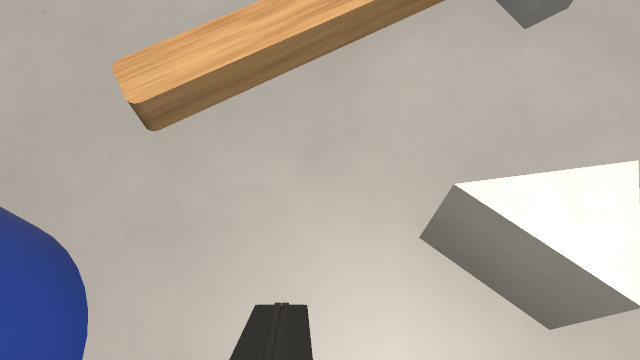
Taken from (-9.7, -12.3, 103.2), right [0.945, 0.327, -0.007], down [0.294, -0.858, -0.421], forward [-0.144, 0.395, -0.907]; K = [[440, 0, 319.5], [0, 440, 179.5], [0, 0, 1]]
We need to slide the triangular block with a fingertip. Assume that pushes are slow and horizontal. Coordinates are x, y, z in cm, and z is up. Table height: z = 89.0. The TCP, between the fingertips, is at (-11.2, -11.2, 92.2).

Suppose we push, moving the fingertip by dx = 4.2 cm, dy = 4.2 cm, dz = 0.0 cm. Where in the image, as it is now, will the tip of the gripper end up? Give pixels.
(486, 214)

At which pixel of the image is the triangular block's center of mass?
(536, 240)

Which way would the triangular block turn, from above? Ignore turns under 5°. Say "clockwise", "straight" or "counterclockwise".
clockwise
